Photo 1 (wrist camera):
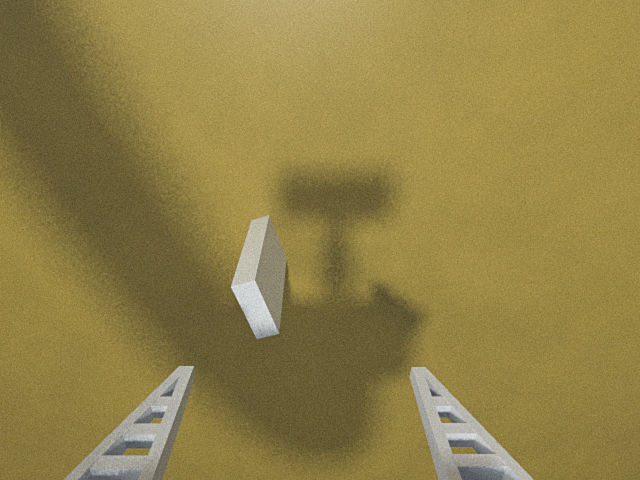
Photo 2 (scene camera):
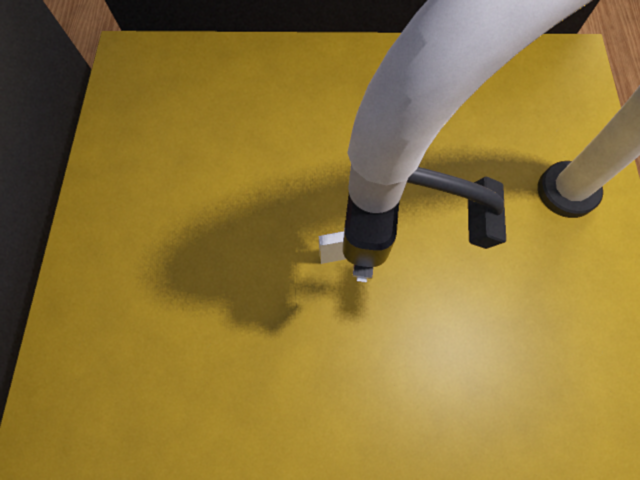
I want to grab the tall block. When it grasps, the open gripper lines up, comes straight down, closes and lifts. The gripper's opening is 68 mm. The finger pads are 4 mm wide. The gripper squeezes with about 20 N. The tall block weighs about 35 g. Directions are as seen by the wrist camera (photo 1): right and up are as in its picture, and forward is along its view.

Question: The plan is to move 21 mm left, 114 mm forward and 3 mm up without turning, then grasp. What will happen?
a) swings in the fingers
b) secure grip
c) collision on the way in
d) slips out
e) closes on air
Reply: b

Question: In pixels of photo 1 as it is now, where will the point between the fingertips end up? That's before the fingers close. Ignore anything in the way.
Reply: (277, 303)

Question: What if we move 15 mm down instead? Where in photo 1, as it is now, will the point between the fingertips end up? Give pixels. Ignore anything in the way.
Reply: (304, 417)

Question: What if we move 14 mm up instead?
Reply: (303, 326)
